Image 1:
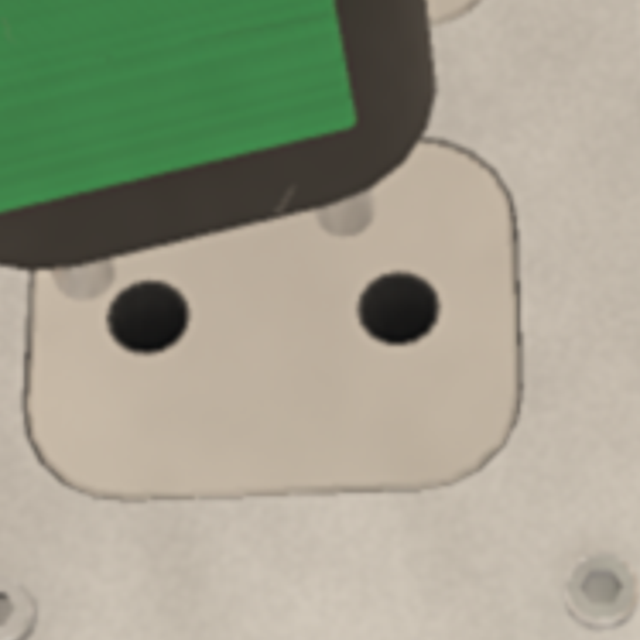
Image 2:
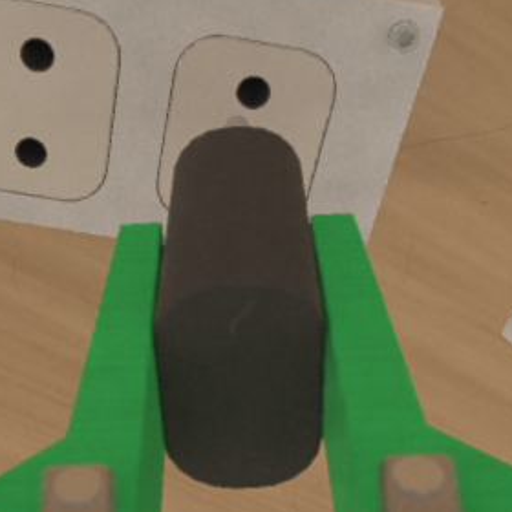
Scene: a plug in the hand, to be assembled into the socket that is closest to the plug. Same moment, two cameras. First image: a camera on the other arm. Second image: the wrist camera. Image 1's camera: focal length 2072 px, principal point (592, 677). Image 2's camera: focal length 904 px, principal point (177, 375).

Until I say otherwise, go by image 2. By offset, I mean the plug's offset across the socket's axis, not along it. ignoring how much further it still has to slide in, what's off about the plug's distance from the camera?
it's too far

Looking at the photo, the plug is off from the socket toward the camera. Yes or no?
No

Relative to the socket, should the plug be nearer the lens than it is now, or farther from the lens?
Nearer

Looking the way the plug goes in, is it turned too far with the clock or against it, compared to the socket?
Against it

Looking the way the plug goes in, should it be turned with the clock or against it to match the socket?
With it

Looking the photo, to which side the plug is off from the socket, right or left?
Left

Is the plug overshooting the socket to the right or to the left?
left

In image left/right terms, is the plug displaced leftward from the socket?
Yes
